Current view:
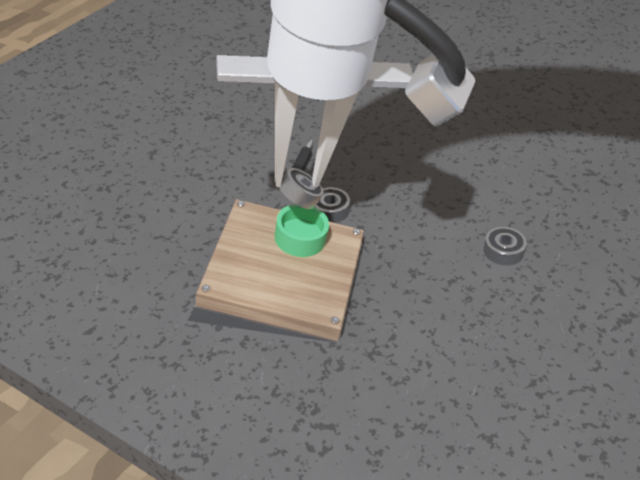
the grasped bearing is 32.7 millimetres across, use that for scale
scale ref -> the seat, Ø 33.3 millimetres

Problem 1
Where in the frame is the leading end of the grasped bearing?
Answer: [296, 194]
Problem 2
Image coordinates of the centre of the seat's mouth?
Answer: [302, 221]
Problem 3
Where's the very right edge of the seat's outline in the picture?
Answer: [324, 225]
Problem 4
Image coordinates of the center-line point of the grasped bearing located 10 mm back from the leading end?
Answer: [303, 184]
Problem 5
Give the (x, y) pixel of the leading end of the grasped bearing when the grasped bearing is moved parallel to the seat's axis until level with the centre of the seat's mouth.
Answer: [293, 214]
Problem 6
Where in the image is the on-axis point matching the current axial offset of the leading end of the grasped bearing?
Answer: [306, 202]
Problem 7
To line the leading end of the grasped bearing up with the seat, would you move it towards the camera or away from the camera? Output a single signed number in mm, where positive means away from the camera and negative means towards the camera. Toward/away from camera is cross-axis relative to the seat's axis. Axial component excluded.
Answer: -6.8
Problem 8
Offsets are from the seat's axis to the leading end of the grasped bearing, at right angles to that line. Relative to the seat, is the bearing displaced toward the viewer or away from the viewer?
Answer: Away from the viewer
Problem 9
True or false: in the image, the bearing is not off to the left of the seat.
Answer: False
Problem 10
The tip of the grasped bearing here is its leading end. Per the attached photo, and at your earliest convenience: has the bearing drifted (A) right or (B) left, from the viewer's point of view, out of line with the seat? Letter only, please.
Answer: B
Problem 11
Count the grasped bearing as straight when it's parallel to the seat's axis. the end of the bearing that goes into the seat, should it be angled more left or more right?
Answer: right
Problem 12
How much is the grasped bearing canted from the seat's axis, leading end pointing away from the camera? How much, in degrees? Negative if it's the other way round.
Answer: -16
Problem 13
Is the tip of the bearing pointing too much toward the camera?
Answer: Yes
